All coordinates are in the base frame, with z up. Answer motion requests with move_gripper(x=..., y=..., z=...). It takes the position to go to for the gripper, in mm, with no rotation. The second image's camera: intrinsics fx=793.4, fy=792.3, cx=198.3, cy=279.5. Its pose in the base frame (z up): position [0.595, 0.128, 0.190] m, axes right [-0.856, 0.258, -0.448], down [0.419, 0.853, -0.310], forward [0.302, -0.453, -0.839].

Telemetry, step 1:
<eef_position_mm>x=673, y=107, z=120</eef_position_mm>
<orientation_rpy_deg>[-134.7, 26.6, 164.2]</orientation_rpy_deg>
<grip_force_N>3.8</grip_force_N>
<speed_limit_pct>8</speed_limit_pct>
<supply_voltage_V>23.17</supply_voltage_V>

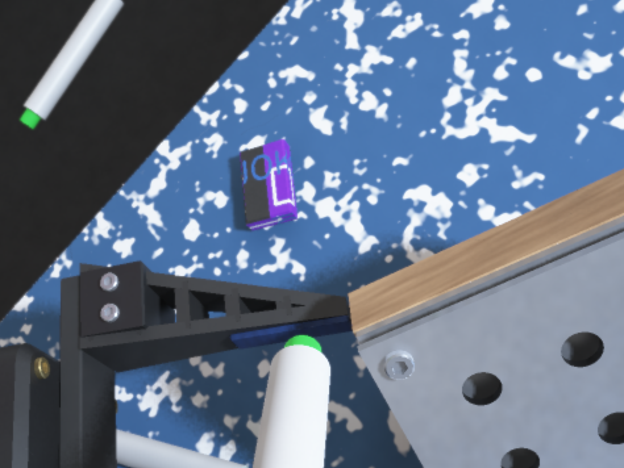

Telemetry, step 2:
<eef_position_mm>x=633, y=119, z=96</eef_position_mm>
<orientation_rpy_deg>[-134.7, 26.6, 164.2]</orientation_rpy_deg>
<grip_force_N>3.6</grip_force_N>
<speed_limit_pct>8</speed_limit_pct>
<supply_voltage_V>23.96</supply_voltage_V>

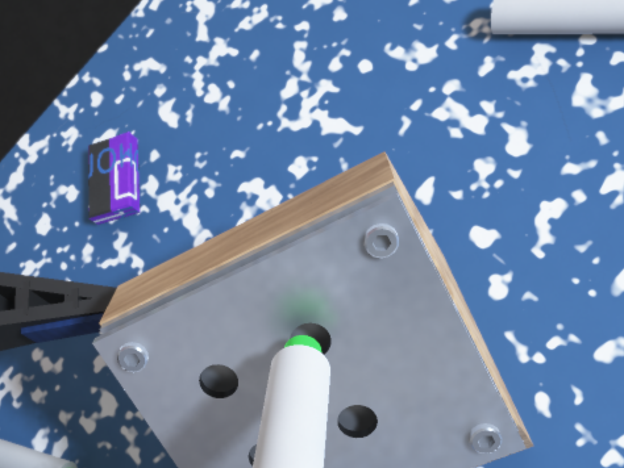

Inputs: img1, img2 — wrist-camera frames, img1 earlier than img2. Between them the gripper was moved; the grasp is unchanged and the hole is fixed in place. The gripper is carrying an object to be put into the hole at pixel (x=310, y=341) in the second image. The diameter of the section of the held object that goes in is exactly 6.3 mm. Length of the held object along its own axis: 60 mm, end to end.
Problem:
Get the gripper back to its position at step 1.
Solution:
move_gripper(x=673, y=107, z=120)
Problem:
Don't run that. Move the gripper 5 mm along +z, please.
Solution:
move_gripper(x=633, y=119, z=101)
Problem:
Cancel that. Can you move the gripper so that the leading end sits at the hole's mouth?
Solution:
move_gripper(x=632, y=117, z=92)
